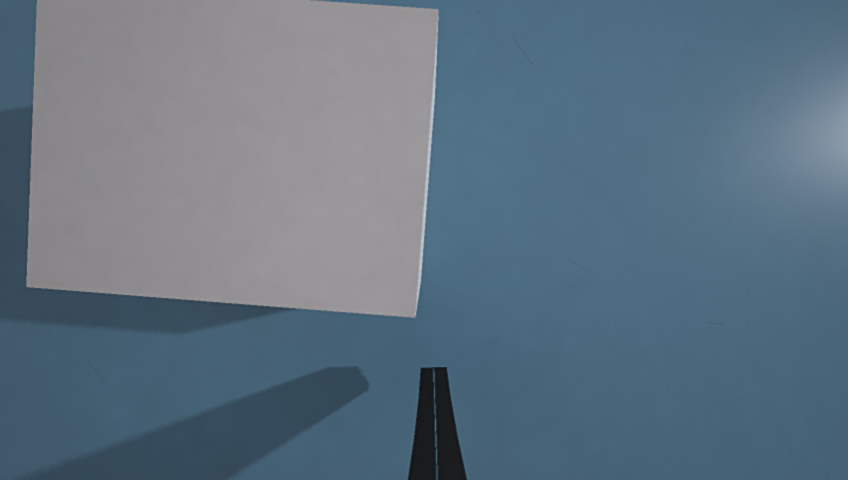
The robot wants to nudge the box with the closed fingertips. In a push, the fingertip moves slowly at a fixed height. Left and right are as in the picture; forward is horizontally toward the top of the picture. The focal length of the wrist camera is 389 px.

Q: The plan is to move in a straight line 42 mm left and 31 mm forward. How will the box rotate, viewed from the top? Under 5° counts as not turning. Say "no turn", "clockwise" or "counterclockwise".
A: clockwise
